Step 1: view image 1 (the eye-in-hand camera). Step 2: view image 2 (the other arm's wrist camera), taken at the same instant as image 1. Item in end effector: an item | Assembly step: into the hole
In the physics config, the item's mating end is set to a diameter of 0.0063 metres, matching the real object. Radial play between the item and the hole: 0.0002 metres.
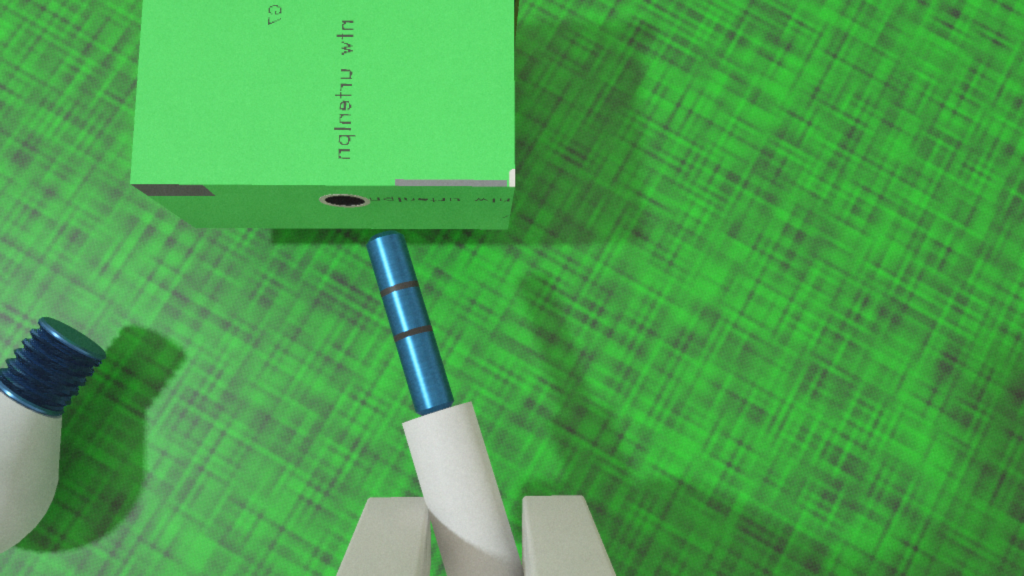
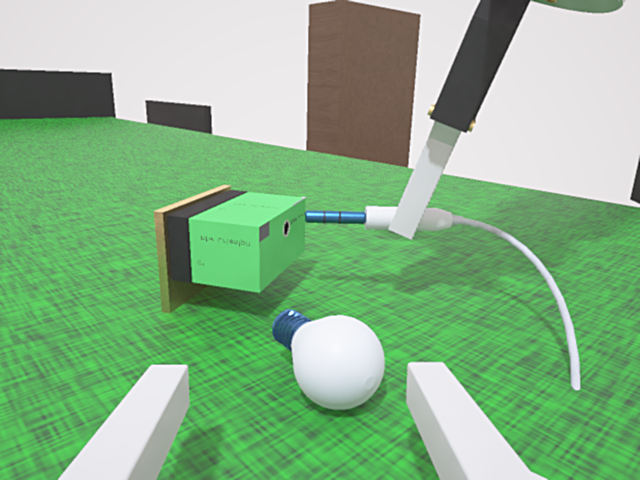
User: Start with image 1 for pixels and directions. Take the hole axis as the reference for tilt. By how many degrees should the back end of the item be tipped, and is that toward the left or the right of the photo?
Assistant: 17°, toward the left.

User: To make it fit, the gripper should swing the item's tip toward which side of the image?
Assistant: Right

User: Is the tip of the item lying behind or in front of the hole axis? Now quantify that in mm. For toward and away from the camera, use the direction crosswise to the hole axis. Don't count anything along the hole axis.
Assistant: in front, 5.9 mm

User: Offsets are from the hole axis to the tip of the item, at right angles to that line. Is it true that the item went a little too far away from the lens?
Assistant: No
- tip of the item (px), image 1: (383, 235)
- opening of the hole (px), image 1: (344, 200)
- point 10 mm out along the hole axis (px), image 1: (343, 258)
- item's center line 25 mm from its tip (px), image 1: (427, 382)
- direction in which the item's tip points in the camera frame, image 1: [-0.30, -0.94, 0.14]
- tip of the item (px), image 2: (305, 216)
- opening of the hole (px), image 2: (286, 228)
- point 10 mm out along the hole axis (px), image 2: (305, 230)
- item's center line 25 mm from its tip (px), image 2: (355, 217)
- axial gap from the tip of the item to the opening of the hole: 7.1 mm
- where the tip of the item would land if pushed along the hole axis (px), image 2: (291, 215)
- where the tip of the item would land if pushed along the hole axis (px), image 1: (384, 193)

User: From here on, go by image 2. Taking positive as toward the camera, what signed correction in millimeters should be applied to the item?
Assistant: +5.5 mm

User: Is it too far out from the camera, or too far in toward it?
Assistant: Too far out from the camera, 5.5 mm.
